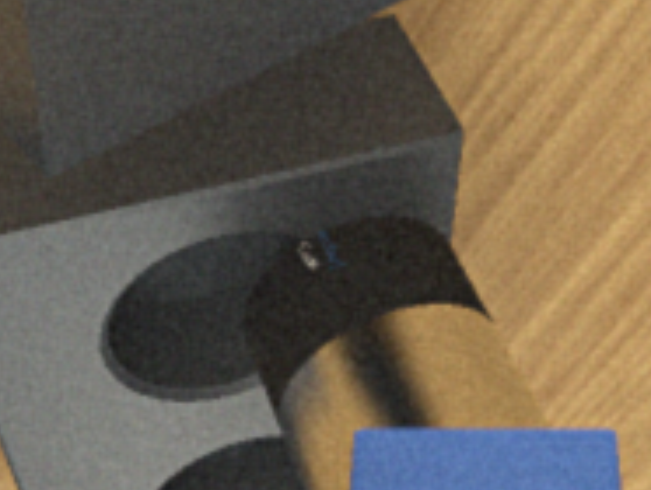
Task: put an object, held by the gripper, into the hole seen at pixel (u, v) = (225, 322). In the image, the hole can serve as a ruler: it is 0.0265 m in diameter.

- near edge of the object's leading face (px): (326, 226)
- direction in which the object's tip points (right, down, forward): [-0.36, -0.74, 0.57]
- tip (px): (350, 296)
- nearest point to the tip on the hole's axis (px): (232, 341)
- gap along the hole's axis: 0.3 cm
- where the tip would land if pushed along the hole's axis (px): (341, 278)
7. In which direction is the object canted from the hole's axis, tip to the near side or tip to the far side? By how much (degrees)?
0°
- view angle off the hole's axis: 51°
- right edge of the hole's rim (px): (331, 278)
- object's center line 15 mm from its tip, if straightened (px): (396, 396)
